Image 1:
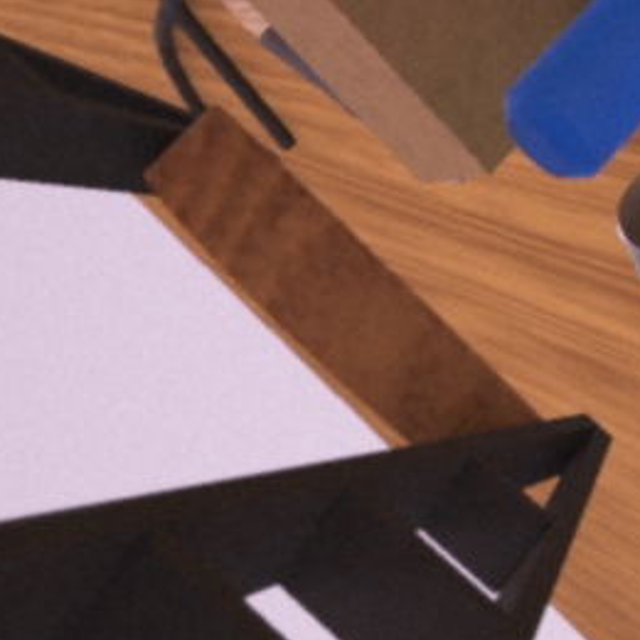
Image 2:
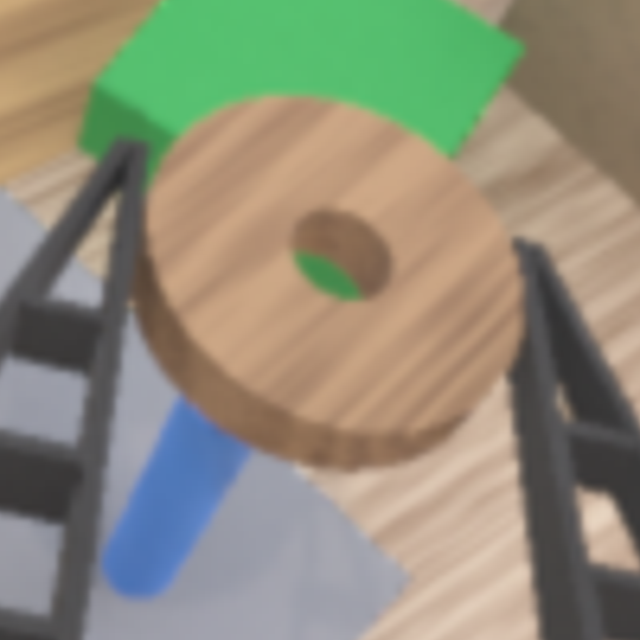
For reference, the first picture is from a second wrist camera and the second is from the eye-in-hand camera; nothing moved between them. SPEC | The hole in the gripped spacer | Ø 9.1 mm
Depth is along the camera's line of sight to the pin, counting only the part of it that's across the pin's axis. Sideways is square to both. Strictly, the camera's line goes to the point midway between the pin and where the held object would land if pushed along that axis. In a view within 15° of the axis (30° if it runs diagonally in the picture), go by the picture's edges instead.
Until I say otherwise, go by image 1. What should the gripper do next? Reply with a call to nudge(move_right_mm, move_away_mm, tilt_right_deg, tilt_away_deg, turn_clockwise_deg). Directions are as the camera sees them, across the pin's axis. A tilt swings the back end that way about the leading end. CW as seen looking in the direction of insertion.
nudge(1.8, -4.6, 2, -11, 0)
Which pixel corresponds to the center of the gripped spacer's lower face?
[389, 269]
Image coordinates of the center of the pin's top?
[537, 149]
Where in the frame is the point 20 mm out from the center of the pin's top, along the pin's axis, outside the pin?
[346, 354]
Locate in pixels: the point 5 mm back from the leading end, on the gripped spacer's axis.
[340, 319]
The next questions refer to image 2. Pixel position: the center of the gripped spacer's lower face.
[312, 298]
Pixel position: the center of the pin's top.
[236, 385]
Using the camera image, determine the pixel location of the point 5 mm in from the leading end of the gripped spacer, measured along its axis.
[334, 266]
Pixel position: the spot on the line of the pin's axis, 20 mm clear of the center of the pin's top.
[287, 292]
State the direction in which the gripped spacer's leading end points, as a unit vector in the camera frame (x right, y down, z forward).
[-0.35, 0.58, 0.74]
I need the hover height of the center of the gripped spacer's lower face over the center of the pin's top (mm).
12.8 mm
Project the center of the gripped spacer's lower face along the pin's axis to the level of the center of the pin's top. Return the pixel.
[279, 356]
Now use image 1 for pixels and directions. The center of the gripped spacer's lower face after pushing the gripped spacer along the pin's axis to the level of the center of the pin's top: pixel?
[505, 146]
